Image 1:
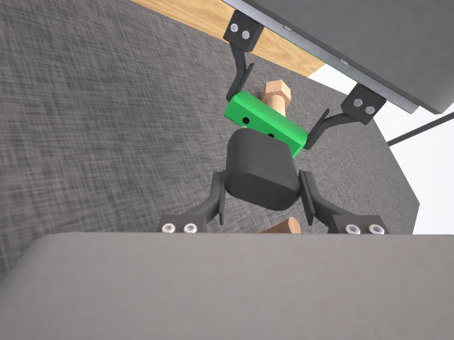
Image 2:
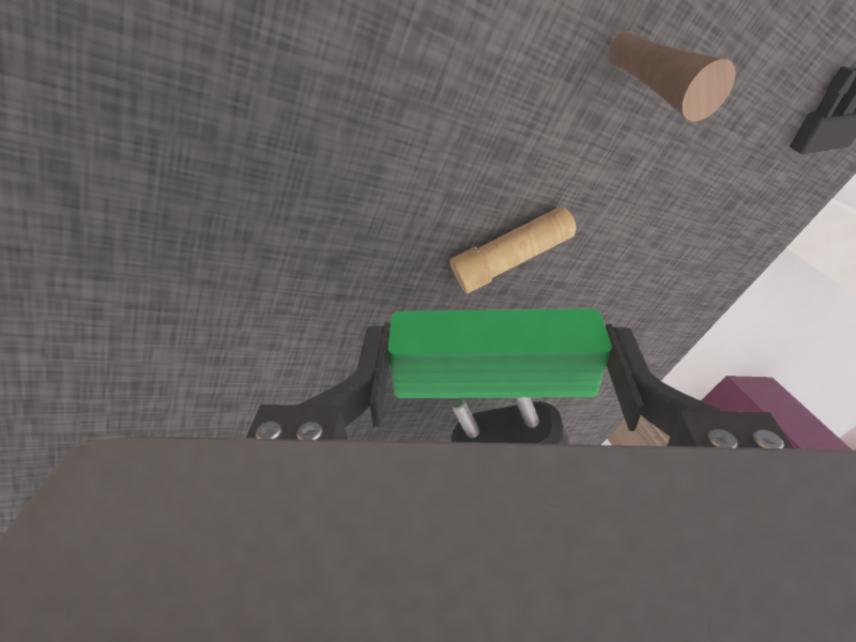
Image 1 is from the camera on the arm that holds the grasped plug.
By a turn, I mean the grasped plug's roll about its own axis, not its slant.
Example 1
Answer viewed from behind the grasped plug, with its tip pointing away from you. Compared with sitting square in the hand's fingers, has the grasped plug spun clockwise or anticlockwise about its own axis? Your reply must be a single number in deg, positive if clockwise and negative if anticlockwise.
26
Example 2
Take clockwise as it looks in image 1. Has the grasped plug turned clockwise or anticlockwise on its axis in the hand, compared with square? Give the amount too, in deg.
clockwise, 26°
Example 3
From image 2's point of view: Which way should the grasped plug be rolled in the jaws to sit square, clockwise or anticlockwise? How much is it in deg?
clockwise, 26°
